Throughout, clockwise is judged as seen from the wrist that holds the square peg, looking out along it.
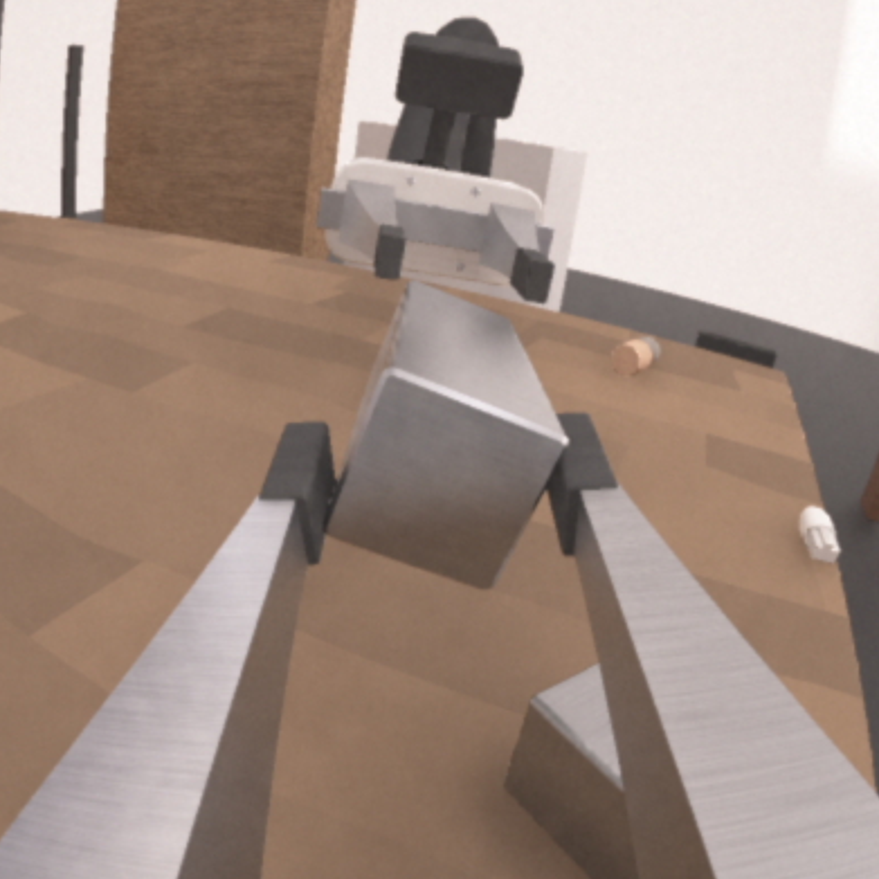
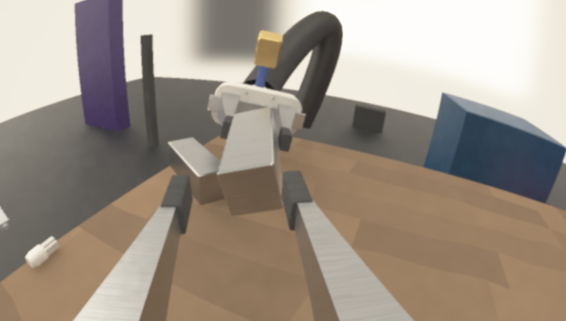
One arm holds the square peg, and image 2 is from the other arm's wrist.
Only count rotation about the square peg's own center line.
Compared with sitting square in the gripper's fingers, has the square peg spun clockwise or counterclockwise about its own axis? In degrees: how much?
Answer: clockwise, 25°
